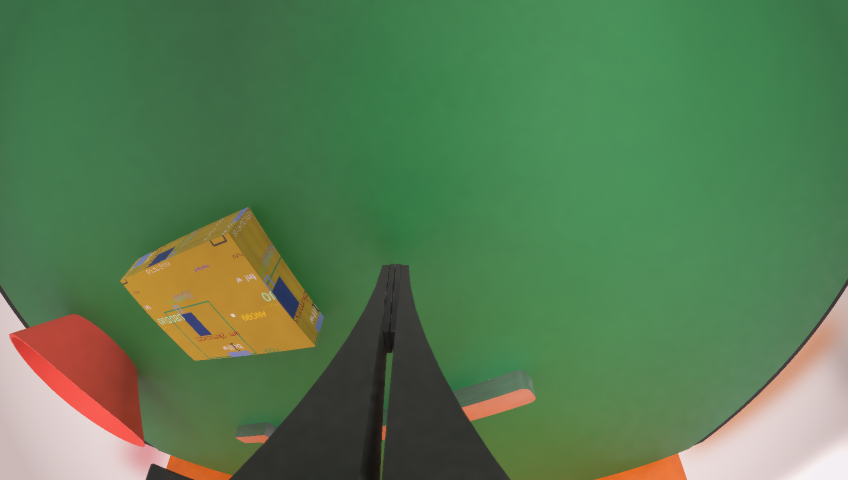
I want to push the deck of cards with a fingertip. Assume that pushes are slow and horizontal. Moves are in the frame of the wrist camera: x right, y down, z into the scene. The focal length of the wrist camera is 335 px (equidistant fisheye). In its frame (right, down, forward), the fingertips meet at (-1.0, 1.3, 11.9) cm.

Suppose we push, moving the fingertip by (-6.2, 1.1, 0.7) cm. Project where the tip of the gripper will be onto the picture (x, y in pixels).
(252, 295)

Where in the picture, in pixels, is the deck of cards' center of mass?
(212, 300)

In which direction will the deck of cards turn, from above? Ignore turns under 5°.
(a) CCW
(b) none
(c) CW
b

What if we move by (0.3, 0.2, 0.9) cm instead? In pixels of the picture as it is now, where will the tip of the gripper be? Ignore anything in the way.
(406, 279)

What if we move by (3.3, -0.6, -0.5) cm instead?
(491, 259)

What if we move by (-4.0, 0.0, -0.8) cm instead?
(282, 275)

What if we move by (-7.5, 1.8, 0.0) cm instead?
(220, 314)
